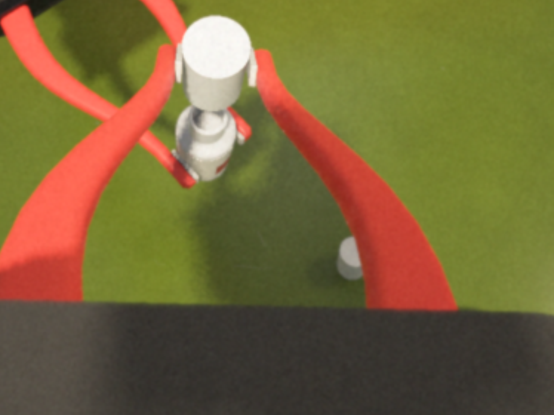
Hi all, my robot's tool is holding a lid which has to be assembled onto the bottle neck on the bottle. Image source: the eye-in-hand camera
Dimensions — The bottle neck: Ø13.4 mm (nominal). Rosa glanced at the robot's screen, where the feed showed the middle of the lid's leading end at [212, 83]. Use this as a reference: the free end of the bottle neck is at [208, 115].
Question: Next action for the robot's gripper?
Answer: It's lined up and straight, so push it straight on.
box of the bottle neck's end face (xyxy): [188, 97, 227, 134]
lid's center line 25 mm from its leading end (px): [216, 47]
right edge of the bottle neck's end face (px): [227, 118]
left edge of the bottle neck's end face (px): [188, 113]
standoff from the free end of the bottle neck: 2.73 cm
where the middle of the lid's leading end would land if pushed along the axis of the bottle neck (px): [207, 114]
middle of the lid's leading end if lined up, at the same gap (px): [212, 84]
